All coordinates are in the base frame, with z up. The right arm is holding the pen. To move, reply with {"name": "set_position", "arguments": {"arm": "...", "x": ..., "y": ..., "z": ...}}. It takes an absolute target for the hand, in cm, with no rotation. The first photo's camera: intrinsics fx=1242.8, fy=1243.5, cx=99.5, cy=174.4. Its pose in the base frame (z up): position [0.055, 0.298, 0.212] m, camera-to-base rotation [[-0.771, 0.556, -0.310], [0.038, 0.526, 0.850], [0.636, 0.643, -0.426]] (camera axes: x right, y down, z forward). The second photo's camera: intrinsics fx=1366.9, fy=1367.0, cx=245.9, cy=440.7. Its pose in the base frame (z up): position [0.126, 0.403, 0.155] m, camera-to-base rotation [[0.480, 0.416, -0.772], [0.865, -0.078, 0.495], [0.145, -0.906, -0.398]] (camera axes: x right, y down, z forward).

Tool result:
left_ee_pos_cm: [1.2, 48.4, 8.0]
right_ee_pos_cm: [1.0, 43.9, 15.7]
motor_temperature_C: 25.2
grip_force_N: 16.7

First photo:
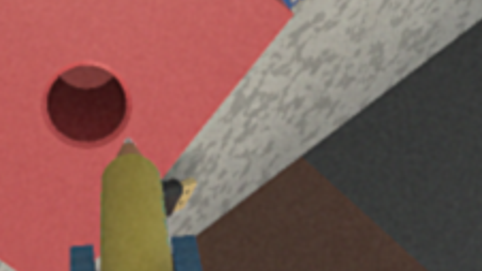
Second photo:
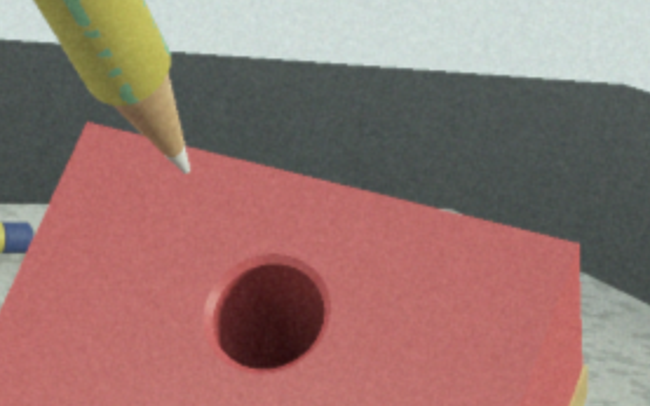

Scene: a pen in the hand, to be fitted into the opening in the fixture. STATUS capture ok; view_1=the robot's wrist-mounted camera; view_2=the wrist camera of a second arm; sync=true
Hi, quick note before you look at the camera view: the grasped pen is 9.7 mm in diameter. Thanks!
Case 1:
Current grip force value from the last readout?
16.7 N
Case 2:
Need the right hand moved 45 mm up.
{"name": "set_position", "arguments": {"arm": "right", "x": 1.0, "y": 43.9, "z": 20.2}}
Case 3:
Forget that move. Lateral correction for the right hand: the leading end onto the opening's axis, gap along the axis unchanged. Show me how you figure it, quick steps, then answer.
Now at [1.0, 43.9, 15.7]
Move by [0.6, 0.1, -0.4]
x: 1.0 + 0.6 = 1.6
y: 43.9 + 0.1 = 44.0
z: 15.7 - 0.4 = 15.3
=> {"name": "set_position", "arguments": {"arm": "right", "x": 1.6, "y": 44.0, "z": 15.3}}
